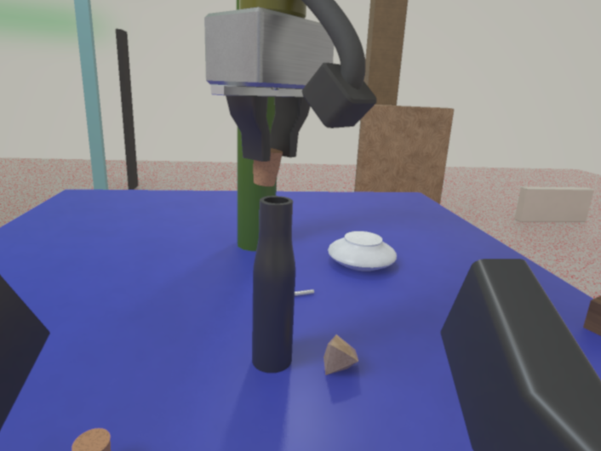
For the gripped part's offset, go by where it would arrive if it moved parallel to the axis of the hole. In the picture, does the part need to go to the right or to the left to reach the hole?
It needs to go to the right.
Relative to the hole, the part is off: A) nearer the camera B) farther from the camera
A
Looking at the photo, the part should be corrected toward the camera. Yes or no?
No
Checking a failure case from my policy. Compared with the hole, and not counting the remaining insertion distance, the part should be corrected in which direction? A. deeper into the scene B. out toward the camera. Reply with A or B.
A
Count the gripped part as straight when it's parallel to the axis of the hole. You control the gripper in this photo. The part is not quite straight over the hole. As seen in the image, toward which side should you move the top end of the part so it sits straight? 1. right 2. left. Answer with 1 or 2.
2
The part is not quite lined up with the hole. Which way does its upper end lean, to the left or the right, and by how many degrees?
To the right, 7°
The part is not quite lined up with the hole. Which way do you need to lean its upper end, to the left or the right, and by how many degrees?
To the left, 7°
